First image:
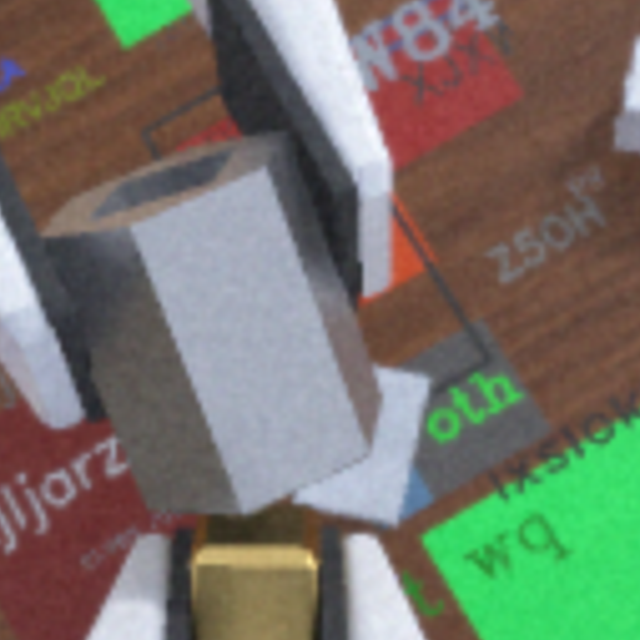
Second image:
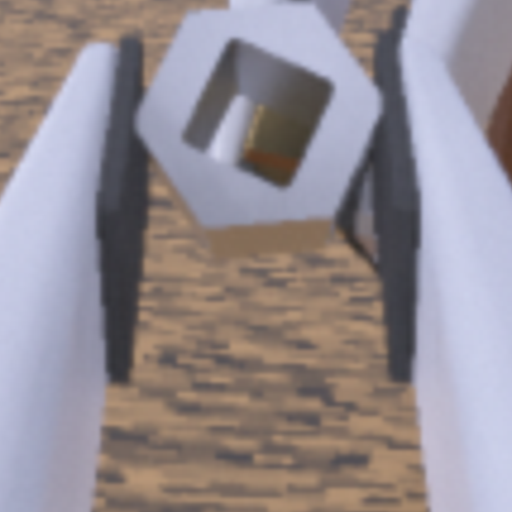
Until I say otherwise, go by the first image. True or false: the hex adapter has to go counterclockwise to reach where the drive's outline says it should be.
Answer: True.
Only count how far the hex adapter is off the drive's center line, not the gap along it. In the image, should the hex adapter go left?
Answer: Yes
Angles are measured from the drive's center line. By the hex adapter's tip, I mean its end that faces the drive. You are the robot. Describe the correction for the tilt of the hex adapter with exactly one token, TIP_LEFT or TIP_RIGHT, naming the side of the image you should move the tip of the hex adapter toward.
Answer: TIP_LEFT
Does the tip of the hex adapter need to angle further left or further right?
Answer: Further left
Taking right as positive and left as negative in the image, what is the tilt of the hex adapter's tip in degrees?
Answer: 20°
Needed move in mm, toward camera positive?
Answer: 5.2 mm
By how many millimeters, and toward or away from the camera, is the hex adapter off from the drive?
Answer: 5.2 mm away from the camera.
